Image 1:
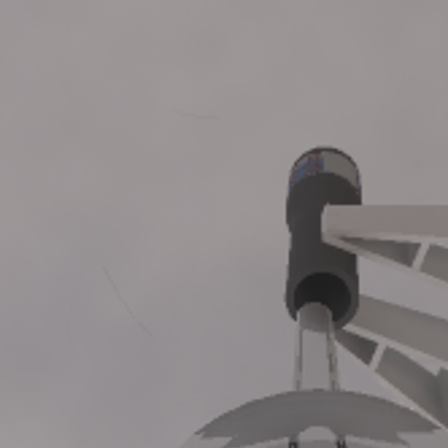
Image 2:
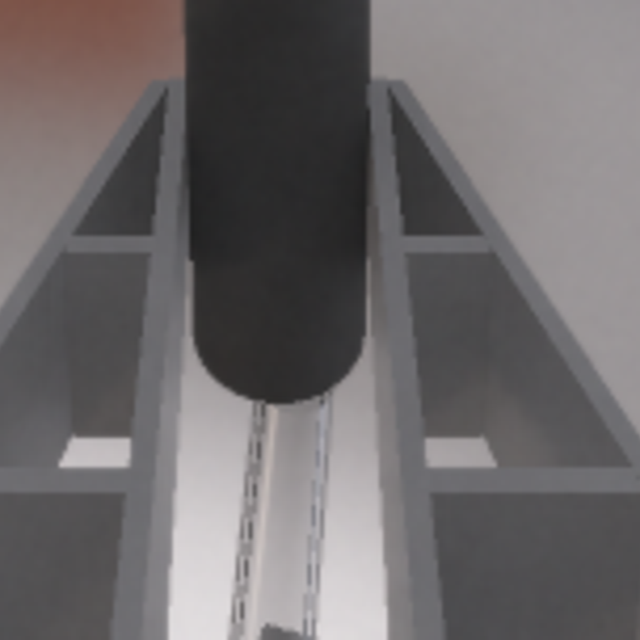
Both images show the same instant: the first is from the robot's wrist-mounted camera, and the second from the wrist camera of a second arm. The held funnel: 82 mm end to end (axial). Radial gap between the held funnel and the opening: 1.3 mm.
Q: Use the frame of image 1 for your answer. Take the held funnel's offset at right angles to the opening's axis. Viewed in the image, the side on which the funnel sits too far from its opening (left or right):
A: Left
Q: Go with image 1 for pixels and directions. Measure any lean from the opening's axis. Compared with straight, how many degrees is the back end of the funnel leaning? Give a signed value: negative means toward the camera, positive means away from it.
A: -3.8°
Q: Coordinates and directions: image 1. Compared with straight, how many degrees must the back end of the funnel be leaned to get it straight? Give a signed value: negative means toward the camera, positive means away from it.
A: +3.8°
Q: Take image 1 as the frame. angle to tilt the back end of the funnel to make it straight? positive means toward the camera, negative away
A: -3.8°
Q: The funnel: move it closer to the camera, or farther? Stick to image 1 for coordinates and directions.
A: Closer
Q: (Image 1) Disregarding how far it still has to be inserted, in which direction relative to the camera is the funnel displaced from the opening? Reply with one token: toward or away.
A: away
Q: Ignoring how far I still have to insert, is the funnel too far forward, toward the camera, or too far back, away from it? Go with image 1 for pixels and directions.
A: It's too far back.
